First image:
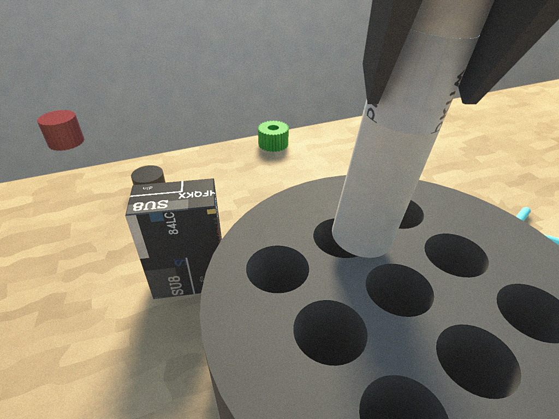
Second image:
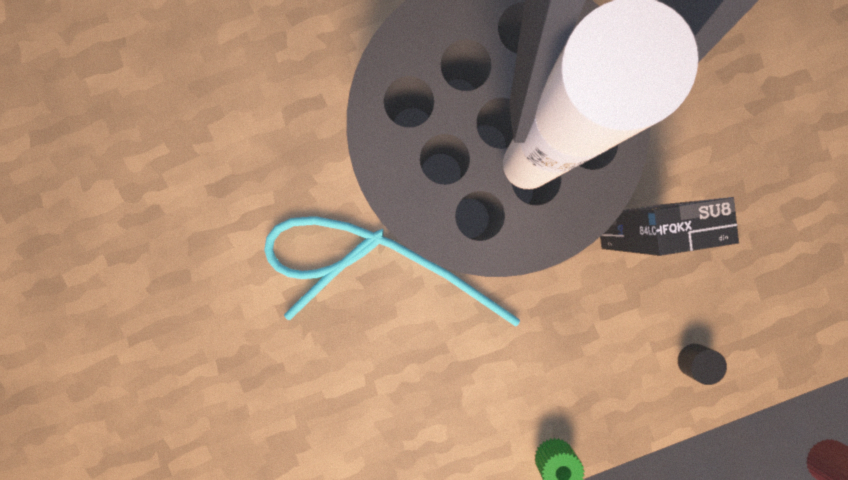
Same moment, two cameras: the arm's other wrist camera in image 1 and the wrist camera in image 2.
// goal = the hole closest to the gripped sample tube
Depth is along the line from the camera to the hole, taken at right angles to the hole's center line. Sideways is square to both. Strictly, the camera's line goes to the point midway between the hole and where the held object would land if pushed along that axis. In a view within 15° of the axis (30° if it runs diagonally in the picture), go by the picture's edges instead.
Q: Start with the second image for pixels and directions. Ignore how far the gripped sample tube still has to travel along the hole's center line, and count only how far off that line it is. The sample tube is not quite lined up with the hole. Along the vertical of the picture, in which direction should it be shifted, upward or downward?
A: Downward
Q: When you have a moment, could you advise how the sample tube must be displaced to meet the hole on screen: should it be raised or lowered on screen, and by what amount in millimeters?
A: Lowered, 10.5 mm
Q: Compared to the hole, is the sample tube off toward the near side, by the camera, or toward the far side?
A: Toward the near side, 2.2 mm.
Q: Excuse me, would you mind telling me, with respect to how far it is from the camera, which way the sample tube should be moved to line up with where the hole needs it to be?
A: Farther from the camera
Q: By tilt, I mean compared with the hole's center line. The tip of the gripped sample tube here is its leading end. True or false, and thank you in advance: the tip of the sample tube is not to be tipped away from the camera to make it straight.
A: True
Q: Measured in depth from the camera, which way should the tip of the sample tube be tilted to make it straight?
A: Toward the camera
